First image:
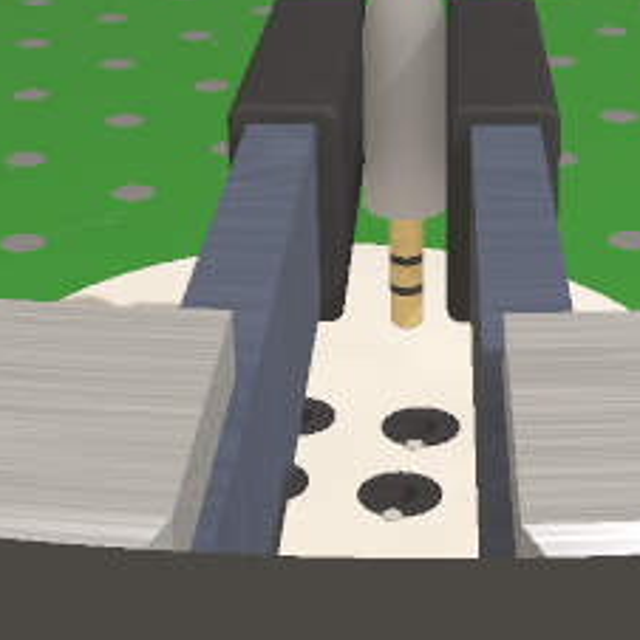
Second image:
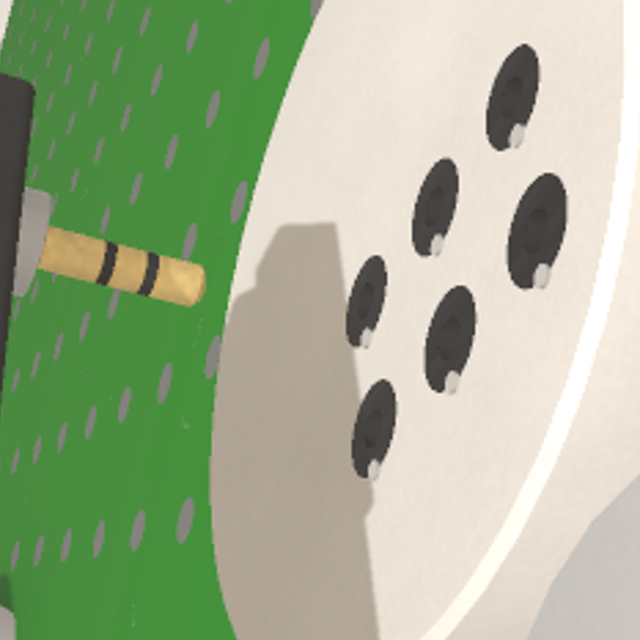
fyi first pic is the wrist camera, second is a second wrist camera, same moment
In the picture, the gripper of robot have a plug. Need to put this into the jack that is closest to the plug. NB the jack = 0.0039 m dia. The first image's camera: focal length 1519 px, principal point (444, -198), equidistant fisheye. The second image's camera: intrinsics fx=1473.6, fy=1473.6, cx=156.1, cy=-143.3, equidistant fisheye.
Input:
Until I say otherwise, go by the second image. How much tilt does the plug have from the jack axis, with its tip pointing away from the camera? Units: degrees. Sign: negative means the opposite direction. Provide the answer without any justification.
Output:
0

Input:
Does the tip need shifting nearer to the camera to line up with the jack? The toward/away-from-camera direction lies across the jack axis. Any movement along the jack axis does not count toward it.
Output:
No

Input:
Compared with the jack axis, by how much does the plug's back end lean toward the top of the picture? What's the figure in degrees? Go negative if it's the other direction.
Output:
0

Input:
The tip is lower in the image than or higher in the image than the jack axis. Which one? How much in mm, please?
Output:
0 mm
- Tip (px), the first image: (407, 323)
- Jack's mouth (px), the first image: (399, 494)
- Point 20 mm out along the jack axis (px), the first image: (397, 343)
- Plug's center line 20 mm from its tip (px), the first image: (405, 150)
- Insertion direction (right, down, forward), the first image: [0.00, 0.99, 0.13]
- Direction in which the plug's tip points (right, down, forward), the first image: [0.00, 0.99, 0.13]
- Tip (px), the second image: (201, 287)
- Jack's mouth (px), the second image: (449, 338)
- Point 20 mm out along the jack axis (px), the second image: (235, 290)
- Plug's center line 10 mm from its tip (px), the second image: (83, 257)
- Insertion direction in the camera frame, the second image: [0.94, 0.29, 0.15]
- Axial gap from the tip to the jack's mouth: 23 mm
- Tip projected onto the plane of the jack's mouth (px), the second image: (458, 345)
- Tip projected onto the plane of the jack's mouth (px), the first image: (409, 502)
